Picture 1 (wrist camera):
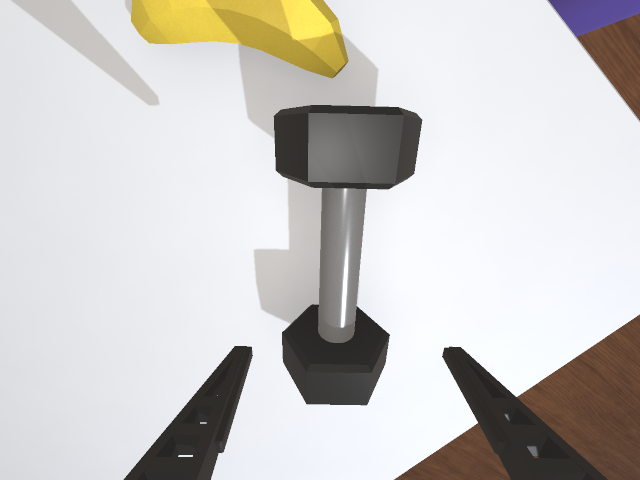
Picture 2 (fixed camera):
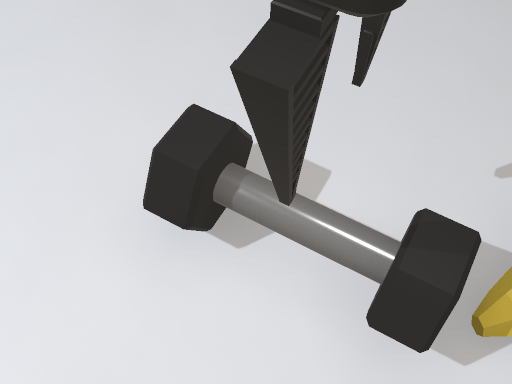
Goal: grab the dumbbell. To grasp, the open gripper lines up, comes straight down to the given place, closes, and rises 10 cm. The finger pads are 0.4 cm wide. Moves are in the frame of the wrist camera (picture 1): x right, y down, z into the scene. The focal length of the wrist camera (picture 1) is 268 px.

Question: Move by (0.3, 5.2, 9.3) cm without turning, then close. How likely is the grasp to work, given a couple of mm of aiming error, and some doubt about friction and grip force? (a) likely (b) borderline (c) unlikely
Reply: c

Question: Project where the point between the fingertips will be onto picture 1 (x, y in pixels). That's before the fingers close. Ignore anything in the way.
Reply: (337, 369)

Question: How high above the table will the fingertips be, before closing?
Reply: 3.6 cm
